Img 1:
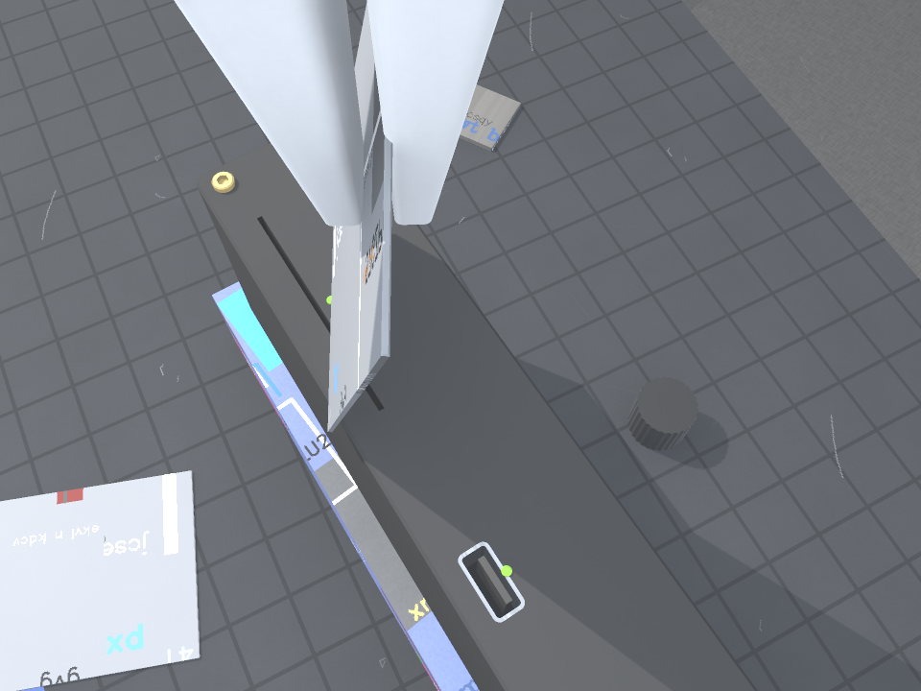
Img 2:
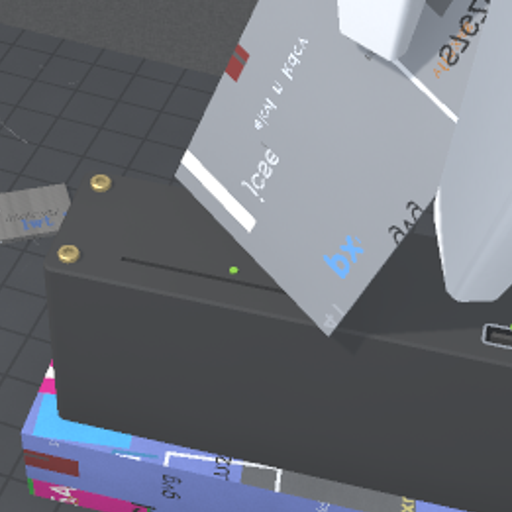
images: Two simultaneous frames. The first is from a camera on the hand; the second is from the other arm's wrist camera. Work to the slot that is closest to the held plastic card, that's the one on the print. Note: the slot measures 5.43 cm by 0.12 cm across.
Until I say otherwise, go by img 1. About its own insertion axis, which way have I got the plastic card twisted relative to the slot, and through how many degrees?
Clockwise, through 30.6 degrees.
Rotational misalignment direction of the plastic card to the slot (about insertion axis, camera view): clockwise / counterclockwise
clockwise
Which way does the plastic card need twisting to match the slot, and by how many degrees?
Counterclockwise, 30.6°
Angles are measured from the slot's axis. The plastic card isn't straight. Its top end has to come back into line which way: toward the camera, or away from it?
away
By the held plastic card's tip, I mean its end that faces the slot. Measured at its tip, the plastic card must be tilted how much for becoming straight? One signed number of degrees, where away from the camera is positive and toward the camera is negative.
-17.5°
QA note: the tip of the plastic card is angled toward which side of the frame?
Left
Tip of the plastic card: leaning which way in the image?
Left
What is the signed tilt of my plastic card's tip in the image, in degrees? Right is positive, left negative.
-6.8°
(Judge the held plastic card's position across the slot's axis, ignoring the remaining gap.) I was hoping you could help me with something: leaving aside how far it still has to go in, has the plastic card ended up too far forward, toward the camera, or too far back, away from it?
forward
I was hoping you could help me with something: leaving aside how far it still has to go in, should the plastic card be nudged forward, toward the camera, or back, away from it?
back
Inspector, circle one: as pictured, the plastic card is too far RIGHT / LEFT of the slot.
Right
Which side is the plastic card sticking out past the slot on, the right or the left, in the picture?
right
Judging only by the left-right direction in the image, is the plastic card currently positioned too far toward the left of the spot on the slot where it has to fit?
No
